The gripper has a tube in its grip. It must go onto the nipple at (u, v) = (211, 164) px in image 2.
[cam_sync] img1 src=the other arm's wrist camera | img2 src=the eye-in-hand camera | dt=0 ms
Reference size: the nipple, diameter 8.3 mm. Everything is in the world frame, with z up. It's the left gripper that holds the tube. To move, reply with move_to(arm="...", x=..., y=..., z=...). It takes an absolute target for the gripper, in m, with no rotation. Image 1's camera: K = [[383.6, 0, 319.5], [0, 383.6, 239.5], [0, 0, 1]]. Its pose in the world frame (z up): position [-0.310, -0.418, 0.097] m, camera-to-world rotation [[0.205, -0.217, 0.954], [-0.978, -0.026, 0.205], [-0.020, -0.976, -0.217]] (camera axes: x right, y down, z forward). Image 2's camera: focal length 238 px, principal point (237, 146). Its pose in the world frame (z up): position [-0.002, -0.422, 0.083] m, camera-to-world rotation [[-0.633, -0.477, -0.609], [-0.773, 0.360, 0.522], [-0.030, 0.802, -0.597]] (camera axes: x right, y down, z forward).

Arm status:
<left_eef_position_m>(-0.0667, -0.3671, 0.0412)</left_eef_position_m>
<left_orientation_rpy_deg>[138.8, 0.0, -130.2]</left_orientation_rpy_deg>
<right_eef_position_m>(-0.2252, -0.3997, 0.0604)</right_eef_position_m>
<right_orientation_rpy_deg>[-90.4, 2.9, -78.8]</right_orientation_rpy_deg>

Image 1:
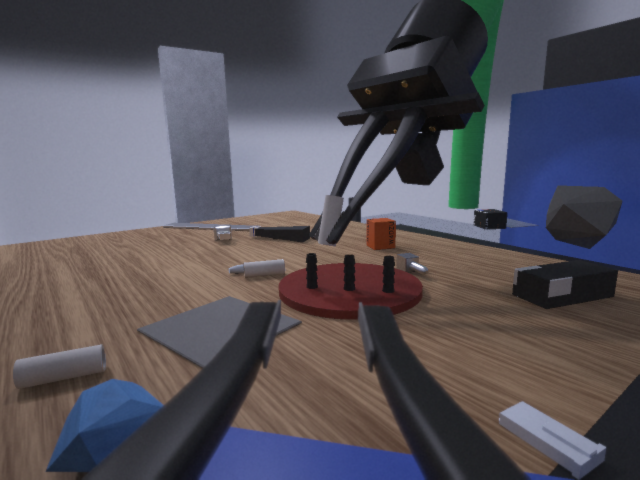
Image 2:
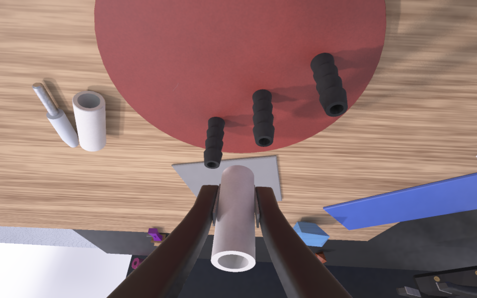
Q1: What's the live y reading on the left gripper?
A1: -0.3671
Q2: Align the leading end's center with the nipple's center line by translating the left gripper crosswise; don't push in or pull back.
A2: move_to(arm="left", x=-0.0632, y=-0.3555, z=0.0412)
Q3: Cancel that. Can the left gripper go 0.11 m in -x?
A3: move_to(arm="left", x=-0.1767, y=-0.3671, z=0.0412)
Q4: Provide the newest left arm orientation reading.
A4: [138.8, 0.0, -130.2]
